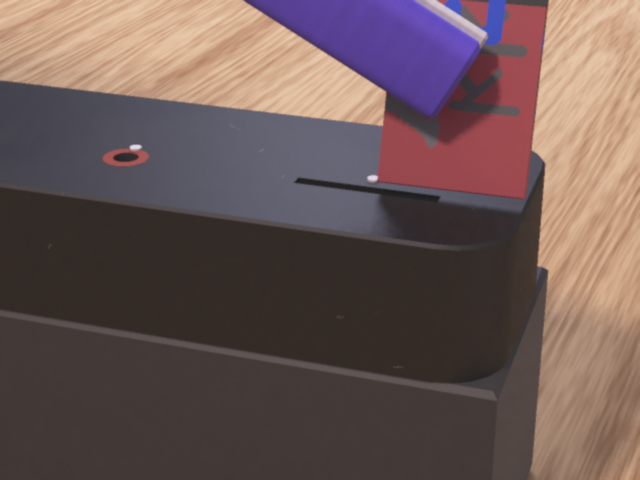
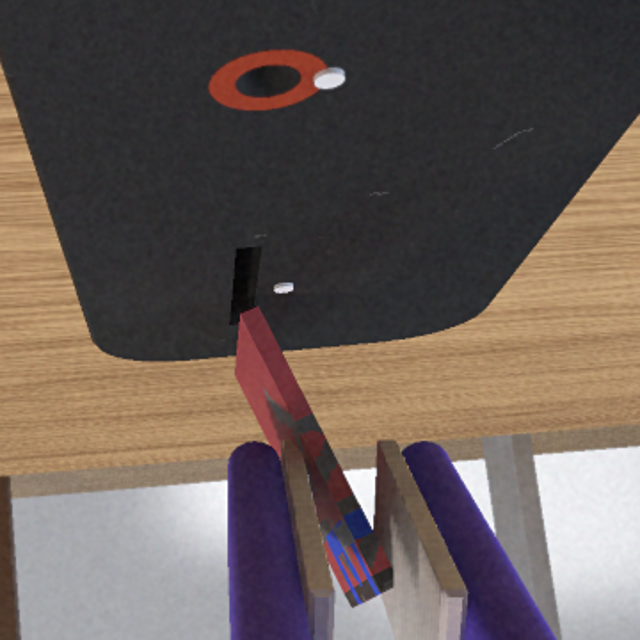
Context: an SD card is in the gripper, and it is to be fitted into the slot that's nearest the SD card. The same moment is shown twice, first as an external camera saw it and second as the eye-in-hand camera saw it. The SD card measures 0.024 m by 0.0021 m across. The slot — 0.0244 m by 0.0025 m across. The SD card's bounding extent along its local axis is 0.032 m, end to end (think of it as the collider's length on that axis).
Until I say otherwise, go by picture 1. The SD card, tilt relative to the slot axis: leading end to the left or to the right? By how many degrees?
left, 4.1 degrees
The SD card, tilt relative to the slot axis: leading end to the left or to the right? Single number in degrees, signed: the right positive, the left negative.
-4.1
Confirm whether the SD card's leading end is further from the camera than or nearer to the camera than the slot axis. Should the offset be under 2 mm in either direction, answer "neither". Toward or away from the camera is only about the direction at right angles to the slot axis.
nearer
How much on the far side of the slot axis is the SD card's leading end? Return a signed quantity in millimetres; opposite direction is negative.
-3
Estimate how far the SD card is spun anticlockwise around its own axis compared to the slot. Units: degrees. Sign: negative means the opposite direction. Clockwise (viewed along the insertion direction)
0.0
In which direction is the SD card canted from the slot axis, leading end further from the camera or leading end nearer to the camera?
nearer
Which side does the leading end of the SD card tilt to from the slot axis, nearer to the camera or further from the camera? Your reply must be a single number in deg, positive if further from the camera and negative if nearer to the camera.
-19.6
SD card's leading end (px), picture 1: (450, 190)
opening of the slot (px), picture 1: (366, 189)
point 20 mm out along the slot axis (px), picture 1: (368, 72)
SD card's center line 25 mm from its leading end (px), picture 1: (467, 33)
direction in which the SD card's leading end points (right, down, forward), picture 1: [-0.10, 0.99, 0.11]
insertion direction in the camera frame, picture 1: [0.00, 0.90, 0.43]
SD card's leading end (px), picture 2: (244, 341)
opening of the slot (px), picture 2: (244, 289)
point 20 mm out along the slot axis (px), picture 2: (265, 482)
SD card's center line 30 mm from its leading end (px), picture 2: (365, 580)
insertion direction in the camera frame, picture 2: [-0.10, -0.98, 0.19]
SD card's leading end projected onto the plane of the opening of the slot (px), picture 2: (243, 328)
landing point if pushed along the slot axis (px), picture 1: (450, 199)
